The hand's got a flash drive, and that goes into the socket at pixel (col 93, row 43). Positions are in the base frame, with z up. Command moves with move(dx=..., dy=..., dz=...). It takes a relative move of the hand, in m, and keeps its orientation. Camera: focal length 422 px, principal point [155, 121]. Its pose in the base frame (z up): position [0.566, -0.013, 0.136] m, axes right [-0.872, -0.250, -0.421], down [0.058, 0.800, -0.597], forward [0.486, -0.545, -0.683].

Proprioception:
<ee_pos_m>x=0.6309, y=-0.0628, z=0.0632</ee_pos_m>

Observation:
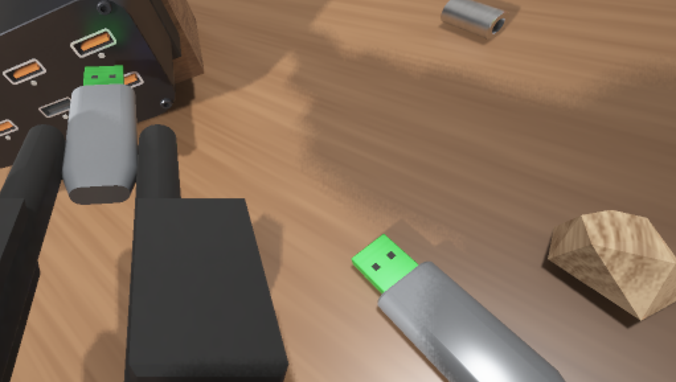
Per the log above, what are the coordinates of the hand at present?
x=0.6309, y=-0.0628, z=0.0632
